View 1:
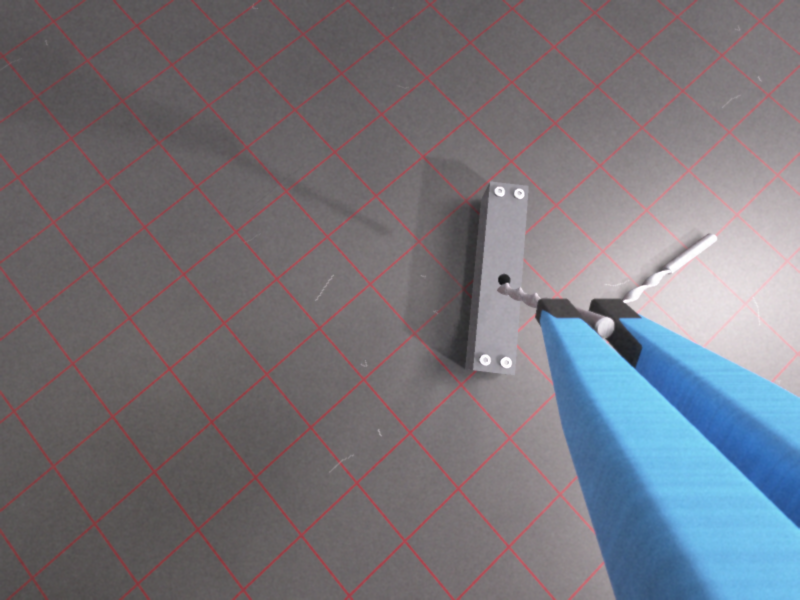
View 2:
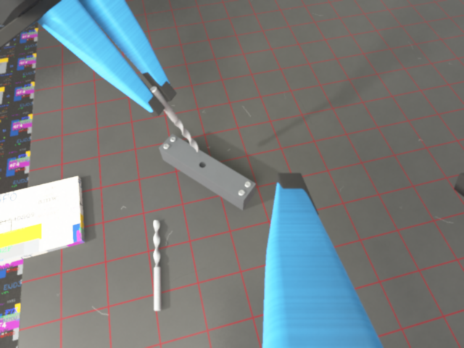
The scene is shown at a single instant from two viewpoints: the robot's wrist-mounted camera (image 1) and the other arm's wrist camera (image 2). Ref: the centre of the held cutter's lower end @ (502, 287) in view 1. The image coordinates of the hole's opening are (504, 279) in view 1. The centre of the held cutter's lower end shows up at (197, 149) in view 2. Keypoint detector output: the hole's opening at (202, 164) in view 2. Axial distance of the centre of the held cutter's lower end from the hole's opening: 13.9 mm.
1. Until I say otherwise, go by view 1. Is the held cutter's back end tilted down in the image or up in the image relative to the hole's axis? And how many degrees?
down, 19°
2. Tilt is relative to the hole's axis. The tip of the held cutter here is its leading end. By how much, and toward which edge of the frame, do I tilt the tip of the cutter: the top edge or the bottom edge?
19° toward the bottom edge
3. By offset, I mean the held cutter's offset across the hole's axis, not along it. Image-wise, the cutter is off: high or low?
Low
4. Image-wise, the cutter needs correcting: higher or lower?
Higher
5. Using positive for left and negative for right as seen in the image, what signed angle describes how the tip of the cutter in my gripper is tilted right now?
6°
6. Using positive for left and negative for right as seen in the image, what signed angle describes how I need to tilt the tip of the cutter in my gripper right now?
-6°
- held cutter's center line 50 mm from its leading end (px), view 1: (557, 309)
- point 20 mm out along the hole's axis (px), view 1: (516, 270)
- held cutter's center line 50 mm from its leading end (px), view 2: (170, 113)
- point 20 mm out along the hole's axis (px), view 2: (200, 153)
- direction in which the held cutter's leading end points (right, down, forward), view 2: [0.34, 0.51, 0.79]
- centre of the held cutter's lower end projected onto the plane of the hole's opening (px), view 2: (199, 157)
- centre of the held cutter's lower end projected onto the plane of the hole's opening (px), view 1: (495, 293)
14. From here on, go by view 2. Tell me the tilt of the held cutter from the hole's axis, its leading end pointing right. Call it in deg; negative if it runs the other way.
19
